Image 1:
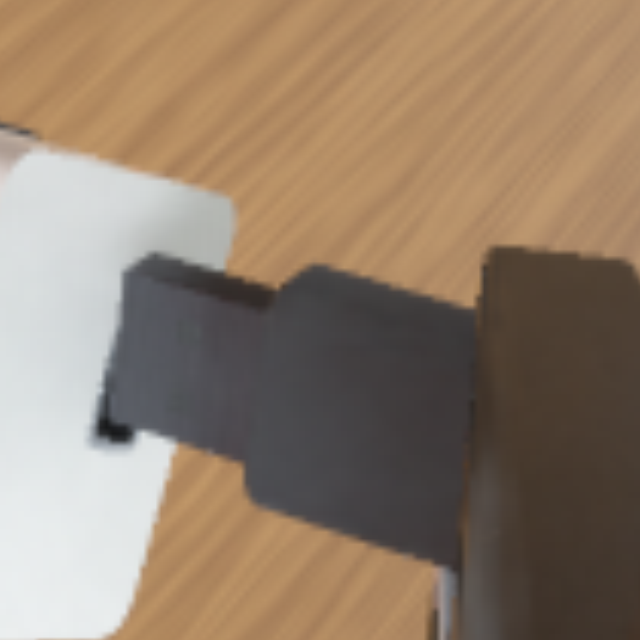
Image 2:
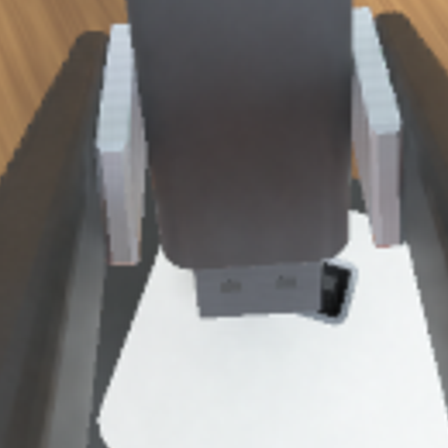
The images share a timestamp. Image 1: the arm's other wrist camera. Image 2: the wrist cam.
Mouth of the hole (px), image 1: [134, 358]
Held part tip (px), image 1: [129, 335]
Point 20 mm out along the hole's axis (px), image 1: [359, 436]
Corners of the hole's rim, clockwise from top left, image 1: [138, 272], [176, 279], [131, 443], [91, 440]
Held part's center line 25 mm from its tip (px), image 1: [447, 435]
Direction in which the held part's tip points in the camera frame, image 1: [-0.91, -0.25, 0.32]
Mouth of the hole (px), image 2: [285, 276]
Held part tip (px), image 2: [259, 294]
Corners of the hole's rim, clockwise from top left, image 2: [234, 235], [352, 270], [338, 319], [218, 283]
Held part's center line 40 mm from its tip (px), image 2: [241, 26]
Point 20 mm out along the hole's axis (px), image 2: [267, 195]
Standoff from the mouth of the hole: 0.9 mm
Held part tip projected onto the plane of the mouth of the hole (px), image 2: [259, 298]
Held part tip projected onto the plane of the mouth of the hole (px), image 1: [119, 331]
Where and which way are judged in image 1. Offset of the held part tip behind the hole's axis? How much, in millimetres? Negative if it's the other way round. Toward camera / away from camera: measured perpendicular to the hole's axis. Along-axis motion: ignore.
-2.9
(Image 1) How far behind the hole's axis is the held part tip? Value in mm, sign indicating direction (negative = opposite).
-2.9
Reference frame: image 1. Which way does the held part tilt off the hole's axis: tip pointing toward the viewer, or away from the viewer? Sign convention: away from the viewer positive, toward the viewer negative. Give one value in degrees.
-11
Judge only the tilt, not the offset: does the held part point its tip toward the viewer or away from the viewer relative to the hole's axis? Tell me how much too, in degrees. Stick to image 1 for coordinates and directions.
Toward, 11°
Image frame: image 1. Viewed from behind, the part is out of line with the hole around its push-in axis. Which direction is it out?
Counterclockwise
